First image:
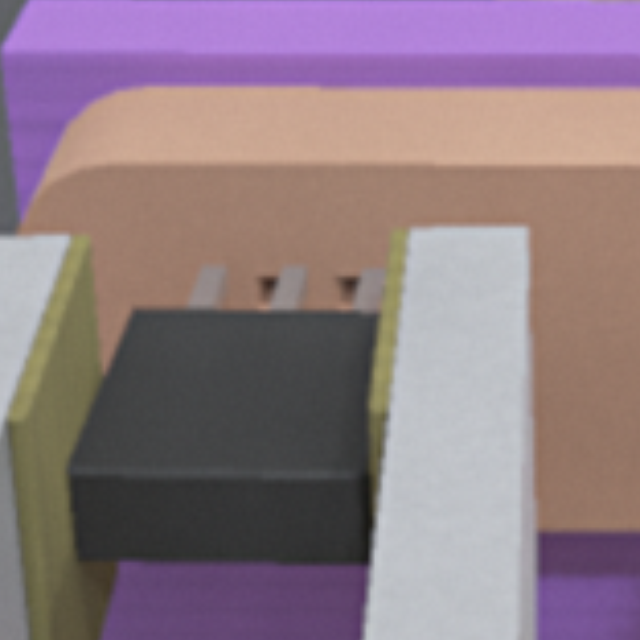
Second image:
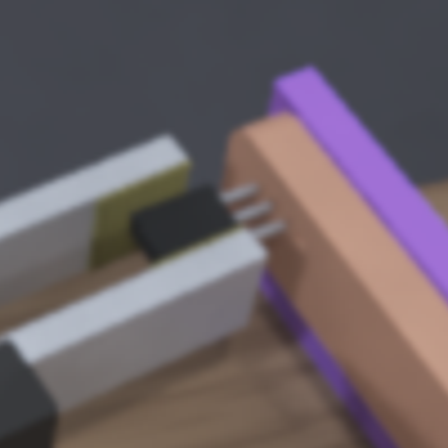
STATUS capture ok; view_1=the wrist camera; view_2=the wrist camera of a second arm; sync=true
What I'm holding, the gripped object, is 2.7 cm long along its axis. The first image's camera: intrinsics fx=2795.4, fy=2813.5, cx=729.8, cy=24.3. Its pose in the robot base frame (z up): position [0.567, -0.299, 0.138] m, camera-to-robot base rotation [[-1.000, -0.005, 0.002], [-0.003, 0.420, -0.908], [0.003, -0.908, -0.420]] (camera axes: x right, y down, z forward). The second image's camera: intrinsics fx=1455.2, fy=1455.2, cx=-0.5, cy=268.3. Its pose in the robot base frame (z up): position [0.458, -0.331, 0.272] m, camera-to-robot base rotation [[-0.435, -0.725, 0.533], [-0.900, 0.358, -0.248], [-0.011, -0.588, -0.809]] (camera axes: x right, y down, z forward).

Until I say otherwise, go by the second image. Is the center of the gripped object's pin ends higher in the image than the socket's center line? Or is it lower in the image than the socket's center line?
Higher
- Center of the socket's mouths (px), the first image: [354, 295]
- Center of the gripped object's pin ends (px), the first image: [296, 277]
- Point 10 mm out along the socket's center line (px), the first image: [333, 378]
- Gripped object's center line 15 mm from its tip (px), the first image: [255, 403]
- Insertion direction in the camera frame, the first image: [0.00, -0.42, 0.91]
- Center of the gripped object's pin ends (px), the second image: [270, 206]
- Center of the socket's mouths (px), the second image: [285, 222]
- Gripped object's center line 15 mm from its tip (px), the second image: [203, 232]
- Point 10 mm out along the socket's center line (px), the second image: [241, 240]
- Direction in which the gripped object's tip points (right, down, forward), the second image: [0.91, -0.34, 0.25]
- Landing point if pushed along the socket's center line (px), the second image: [278, 203]
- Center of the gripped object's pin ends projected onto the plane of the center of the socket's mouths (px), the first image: [300, 262]

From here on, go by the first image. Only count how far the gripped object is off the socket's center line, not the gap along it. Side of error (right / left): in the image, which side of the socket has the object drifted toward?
Left

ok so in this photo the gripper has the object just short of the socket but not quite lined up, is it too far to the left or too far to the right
too far to the left
